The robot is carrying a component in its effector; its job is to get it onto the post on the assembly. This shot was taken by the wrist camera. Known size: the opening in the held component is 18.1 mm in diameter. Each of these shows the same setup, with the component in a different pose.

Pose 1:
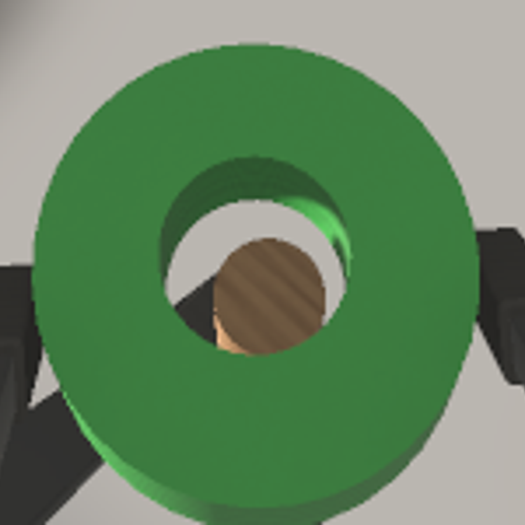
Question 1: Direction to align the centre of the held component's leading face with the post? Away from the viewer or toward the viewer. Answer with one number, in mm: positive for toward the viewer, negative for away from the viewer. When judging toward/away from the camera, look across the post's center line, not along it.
0.5
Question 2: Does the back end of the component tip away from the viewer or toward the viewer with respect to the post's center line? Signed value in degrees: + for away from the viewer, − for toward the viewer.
0
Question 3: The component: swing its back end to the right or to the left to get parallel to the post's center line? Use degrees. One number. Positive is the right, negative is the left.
0
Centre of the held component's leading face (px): [255, 290]

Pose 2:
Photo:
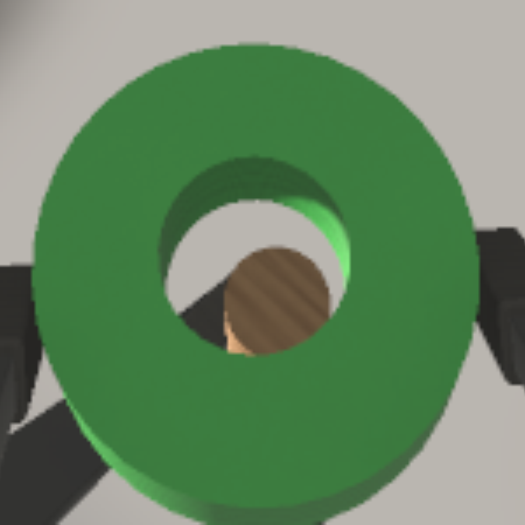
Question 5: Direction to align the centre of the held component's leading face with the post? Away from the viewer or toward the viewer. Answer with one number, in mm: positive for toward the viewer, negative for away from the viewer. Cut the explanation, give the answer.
-1.2
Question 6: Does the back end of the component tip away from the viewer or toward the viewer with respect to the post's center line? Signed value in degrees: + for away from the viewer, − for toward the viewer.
0
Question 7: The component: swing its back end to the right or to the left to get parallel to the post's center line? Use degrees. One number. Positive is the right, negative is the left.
0
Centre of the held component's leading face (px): [255, 290]

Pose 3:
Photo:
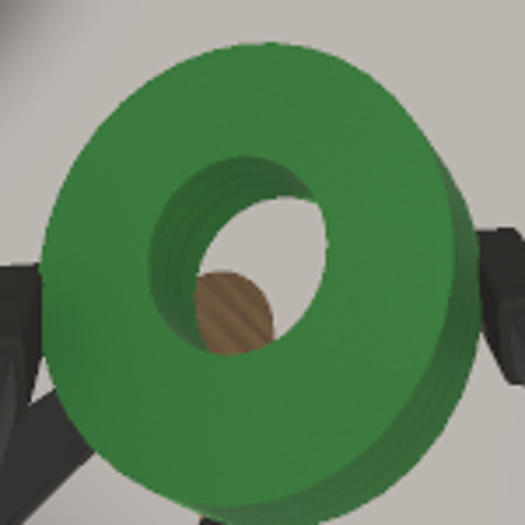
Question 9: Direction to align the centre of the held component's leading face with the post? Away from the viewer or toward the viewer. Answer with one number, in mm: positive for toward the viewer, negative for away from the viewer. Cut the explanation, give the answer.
-0.2
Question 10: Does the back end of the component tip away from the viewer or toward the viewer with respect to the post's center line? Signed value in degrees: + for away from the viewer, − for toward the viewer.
1
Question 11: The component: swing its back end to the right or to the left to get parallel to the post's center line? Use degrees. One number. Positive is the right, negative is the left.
20
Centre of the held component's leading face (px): [277, 288]

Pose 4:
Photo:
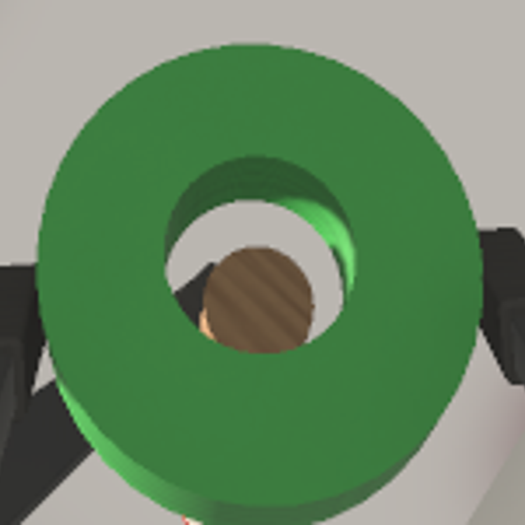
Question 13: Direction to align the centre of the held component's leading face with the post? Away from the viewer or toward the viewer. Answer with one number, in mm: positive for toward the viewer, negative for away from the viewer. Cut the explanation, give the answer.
0.2
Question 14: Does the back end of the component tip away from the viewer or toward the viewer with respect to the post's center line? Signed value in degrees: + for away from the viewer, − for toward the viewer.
0
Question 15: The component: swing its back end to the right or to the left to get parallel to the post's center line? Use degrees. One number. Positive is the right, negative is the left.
0
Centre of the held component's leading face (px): [252, 290]

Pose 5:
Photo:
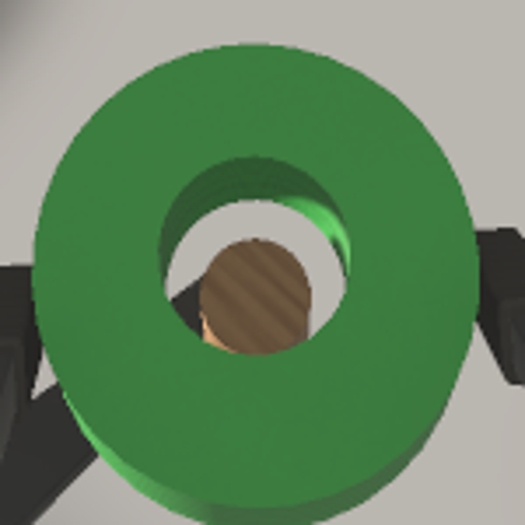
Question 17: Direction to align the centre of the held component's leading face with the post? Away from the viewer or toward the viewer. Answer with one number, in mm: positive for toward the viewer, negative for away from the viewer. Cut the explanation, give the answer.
0.0
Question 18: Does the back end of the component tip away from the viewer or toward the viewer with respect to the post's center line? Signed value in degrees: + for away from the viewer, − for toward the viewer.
0
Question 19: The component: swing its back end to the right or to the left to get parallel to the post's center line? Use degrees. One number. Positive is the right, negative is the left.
0
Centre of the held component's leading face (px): [255, 290]

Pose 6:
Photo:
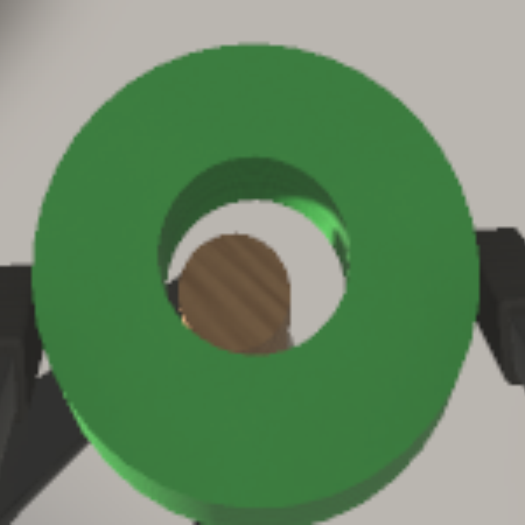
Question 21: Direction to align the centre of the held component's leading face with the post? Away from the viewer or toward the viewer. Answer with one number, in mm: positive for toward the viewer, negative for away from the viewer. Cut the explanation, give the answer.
-0.2
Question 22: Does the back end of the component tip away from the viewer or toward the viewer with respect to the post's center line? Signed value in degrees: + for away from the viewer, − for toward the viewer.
0
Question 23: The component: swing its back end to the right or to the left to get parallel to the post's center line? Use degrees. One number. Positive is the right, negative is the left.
0
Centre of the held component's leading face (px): [255, 290]

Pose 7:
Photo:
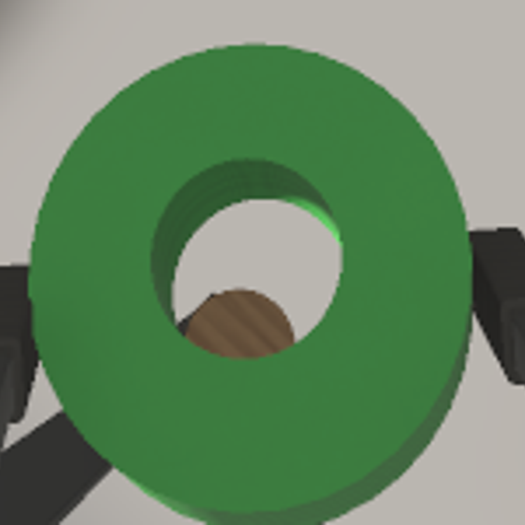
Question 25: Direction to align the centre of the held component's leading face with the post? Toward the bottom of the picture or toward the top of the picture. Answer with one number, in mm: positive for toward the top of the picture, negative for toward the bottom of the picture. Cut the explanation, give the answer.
-4.4
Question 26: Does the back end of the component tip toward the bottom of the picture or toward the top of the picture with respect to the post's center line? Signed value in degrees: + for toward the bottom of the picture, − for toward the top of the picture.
1
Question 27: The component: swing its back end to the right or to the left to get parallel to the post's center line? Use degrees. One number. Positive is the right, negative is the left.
7
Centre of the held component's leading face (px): [261, 290]

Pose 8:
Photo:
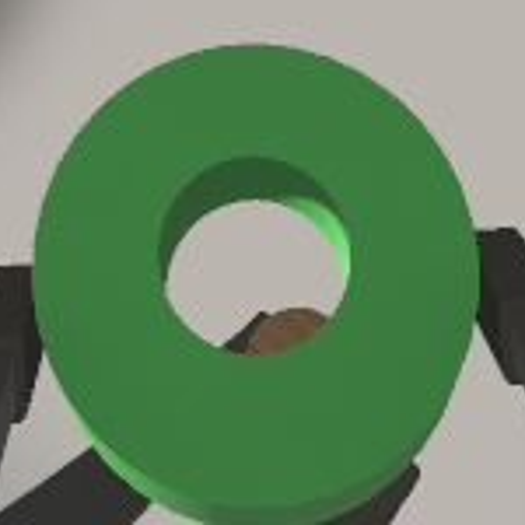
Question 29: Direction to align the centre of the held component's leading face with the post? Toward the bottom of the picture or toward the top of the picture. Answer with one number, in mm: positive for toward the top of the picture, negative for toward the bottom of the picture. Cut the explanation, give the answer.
-6.1
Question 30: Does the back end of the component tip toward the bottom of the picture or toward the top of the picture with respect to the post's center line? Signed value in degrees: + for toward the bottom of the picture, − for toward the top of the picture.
0
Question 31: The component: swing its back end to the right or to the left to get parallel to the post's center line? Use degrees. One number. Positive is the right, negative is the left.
0
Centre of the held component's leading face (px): [255, 290]
